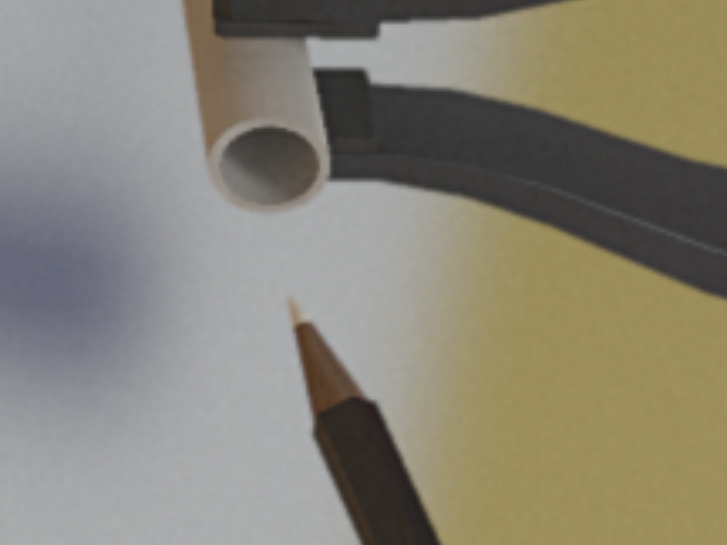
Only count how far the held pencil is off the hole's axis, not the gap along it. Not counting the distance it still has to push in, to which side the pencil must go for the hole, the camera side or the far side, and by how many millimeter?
To the far side, 5 mm.
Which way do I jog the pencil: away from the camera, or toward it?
away
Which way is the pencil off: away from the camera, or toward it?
toward
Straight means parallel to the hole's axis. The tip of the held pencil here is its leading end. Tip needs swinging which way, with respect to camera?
Away from the camera.
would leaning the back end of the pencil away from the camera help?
no
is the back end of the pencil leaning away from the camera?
yes
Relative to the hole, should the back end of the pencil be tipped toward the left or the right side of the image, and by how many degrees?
Toward the left side, 13 degrees
